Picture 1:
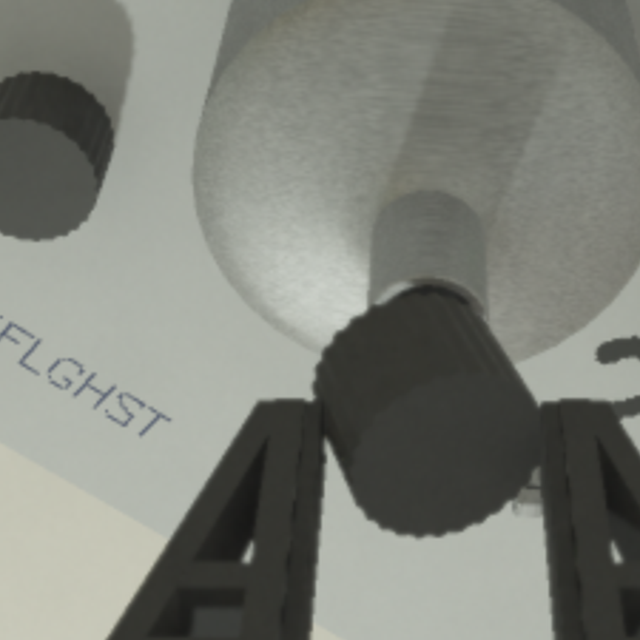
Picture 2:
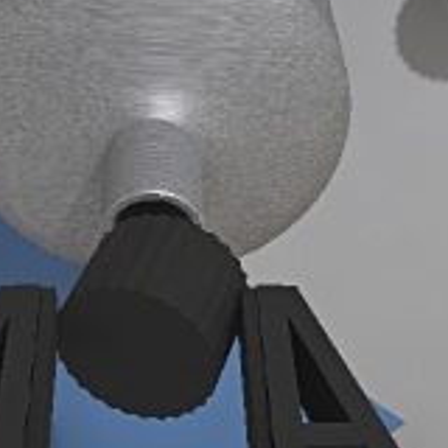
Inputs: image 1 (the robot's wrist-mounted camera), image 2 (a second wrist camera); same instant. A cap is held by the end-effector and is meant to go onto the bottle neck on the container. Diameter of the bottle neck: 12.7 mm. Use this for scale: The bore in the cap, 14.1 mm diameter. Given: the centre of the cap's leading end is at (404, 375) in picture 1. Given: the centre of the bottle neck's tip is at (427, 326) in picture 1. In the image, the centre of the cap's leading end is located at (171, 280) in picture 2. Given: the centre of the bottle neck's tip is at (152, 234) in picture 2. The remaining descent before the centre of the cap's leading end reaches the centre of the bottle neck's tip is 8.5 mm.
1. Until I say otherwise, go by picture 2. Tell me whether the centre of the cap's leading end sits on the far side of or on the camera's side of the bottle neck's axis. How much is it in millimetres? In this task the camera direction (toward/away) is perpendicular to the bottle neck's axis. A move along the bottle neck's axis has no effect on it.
0.4 mm to the far side
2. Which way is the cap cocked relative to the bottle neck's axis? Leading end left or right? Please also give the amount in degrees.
18.7° right
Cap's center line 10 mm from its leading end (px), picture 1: (437, 436)
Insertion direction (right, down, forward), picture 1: [0.00, -0.59, 0.81]
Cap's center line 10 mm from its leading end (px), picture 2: (143, 336)
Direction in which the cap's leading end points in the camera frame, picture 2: [0.32, -0.58, 0.75]
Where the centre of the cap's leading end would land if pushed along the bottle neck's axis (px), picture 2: (170, 236)
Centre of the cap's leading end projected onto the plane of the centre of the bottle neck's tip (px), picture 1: (406, 324)
